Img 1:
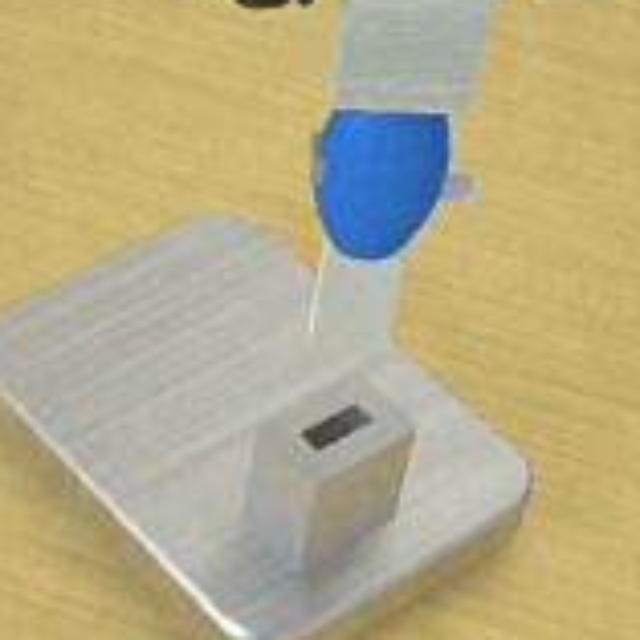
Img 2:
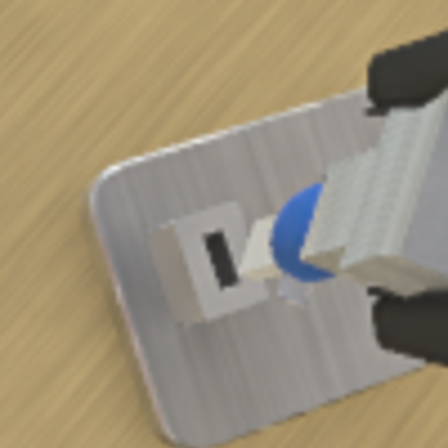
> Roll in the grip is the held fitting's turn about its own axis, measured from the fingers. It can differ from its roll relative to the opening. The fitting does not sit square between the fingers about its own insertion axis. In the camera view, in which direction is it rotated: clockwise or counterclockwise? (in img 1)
Clockwise
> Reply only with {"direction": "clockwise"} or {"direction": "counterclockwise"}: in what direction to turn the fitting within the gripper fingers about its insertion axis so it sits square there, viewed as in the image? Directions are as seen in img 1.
{"direction": "counterclockwise"}
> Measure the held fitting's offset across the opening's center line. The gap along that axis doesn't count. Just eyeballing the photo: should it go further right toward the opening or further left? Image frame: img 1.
It should go further right.
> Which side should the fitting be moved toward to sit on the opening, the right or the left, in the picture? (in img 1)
right
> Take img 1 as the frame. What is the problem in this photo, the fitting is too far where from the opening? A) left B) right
A
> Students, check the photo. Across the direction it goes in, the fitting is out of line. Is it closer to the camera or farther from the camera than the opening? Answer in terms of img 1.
Farther
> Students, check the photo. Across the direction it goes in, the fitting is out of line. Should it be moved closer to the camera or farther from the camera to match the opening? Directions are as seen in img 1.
Closer
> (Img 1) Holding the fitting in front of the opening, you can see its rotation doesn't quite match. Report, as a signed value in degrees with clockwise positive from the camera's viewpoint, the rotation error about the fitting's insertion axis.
+39 degrees
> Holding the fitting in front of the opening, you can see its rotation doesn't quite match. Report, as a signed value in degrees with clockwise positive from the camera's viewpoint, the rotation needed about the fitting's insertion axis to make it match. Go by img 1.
-39 degrees
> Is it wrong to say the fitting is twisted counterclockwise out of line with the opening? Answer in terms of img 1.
Yes
